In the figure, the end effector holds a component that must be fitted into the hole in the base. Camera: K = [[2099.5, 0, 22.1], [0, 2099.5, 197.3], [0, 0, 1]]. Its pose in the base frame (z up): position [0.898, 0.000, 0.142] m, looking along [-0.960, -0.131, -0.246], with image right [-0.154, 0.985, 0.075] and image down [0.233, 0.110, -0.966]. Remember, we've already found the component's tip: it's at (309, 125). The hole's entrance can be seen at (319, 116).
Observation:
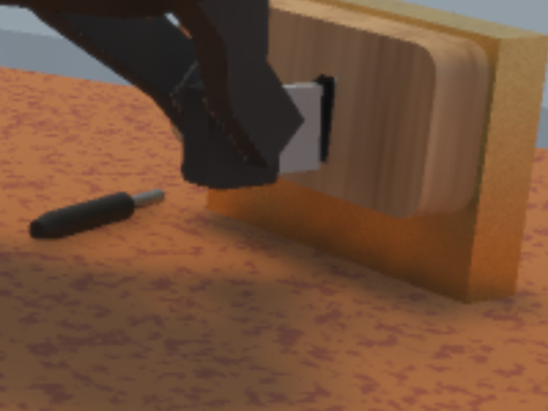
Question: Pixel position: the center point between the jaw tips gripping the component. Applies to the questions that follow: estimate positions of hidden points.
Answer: (251, 138)
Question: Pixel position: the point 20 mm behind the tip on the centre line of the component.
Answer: (249, 131)
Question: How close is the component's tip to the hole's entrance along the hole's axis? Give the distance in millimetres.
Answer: 3.0 mm
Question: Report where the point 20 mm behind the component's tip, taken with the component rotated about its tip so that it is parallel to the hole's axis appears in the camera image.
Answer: (249, 131)
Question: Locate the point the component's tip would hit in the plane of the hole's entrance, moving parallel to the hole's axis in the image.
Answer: (318, 124)
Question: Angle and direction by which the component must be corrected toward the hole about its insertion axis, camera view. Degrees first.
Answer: 6° clockwise
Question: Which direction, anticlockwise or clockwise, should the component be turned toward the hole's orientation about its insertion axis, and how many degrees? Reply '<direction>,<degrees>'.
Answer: clockwise,6
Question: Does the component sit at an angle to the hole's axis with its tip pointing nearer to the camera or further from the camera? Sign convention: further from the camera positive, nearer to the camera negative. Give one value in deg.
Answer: 0
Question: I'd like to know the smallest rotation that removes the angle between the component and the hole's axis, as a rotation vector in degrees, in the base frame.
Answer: [0, 0, 0]
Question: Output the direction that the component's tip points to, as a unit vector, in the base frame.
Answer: [-0.71, 0.70, 0.00]
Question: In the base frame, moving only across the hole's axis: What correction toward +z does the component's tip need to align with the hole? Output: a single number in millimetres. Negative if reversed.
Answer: +2.0
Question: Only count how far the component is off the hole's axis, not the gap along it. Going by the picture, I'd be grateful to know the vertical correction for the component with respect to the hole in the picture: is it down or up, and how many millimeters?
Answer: Up, 1.9 mm
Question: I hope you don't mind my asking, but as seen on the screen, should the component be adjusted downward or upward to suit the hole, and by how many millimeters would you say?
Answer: Upward, 1.9 mm
